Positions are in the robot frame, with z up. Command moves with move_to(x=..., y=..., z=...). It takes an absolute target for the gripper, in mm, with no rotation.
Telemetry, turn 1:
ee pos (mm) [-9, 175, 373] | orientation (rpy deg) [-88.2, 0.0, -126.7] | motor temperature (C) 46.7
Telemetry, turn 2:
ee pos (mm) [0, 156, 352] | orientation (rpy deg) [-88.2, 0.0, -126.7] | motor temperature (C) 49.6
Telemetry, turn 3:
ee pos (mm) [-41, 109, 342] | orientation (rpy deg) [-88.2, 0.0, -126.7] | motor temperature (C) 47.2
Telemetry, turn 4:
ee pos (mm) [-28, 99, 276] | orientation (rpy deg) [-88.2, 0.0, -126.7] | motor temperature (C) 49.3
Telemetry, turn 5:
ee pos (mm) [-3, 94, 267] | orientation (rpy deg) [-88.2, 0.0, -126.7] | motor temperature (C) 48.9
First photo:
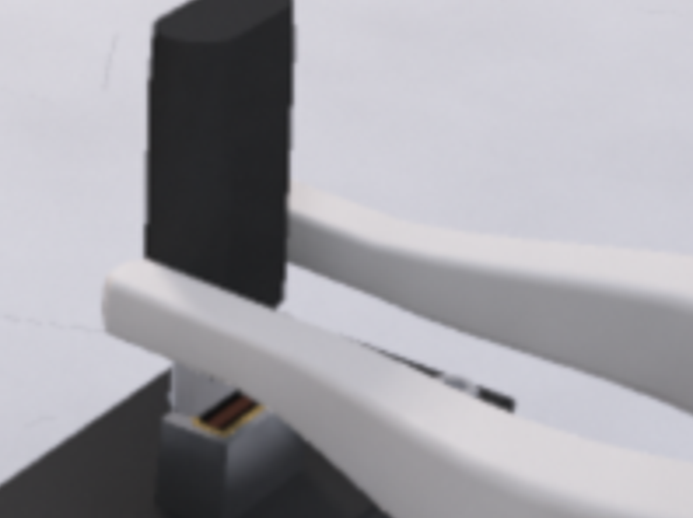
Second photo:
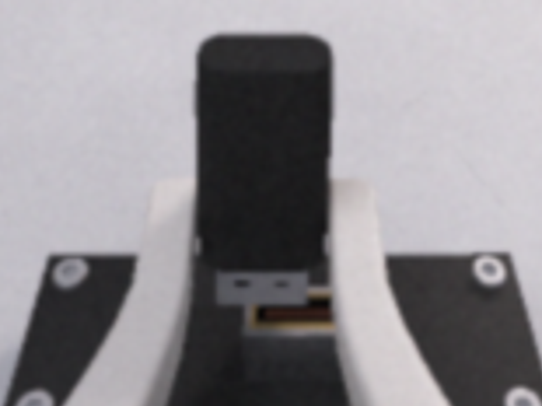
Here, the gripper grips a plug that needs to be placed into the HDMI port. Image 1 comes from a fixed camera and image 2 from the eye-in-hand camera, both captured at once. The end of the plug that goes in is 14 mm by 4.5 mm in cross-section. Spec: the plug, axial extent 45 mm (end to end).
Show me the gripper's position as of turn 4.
[-28, 99, 276]
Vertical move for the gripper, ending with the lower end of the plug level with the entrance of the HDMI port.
move_to(x=-3, y=94, z=263)
